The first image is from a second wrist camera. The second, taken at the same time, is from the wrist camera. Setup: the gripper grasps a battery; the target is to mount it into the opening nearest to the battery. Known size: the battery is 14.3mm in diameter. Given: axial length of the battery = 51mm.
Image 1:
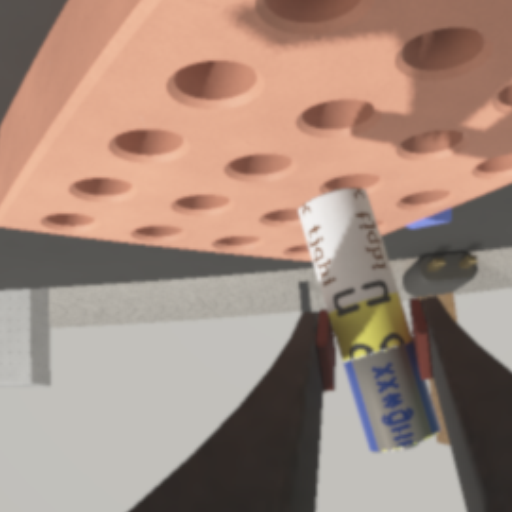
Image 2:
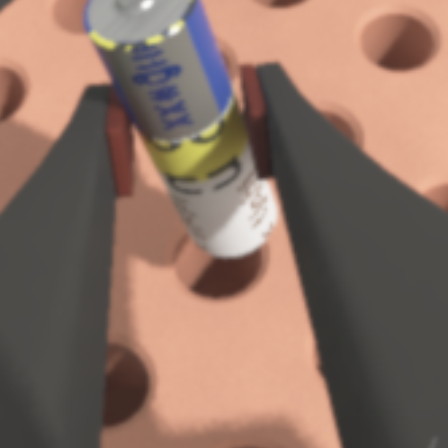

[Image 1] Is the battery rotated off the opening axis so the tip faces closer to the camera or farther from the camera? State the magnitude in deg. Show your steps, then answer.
If it were straight, the battery would be seen about 71° from end-on
It's seen about 76° from end-on
Its tail end leans 76 - 71 = 5° farther from the camera, so its tip points closer to the camera
Final answer: 5° closer
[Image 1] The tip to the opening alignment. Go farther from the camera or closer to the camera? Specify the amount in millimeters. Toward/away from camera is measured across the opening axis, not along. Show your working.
Image 1: tip at [332, 199], opening at [339, 119]
Image 2: tip at [232, 219], opening at [217, 255]
Let g be the gap along the axis, d the offset away from image 1's camera, and s the offset to the right in image 1
s ≈ -3.2 mm
In image 1 it looks 15.8 mm out along the axis: 0.9 g + 0.44 d + 0.01 s = 15.8
In image 2 it looks 5.5 mm out along the axis: 0.44 g + 0.9 d + 0.04 s = 5.5
Solving: g = 19.1 mm, d = -3.1 mm
Final answer: 3.1 mm farther
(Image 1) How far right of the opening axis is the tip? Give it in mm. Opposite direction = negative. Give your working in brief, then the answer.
Tip at [332, 199], opening at [339, 119]
Gap along the axis ≈ 19.0 mm
Pushed straight in, it lands at [323, 115]
Its miss has a component of 15.2 px left
Scale that way ≈ 4.67 px/mm
Offset = 15.2 / 4.67 = 3.3 mm
Final answer: -3.3
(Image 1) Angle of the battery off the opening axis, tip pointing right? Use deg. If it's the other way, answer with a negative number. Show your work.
Tip at [332, 199]
50 mm back along its center line: [405, 441]
If it were straight, that would be at [360, 453]
The difference has a component of 46.9 px right
At about 5.31 px/mm, that's 46.9 / 5.31 = 8.8 mm
Its tail end leans asin(8.8 / 50) = 10° that way, so its tip points left
Final answer: -10
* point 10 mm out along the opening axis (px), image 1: [344, 162]
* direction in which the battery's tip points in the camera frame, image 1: [-0.29, -0.92, 0.26]
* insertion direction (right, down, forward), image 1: [-0.11, -0.94, 0.34]
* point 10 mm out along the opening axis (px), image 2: [214, 230]
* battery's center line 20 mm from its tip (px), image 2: [201, 147]
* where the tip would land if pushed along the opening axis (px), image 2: [236, 268]
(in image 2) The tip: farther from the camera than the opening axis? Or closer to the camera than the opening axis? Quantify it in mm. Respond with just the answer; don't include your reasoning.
3.0 mm closer
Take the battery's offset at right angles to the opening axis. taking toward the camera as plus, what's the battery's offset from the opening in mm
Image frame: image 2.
+3.0 mm
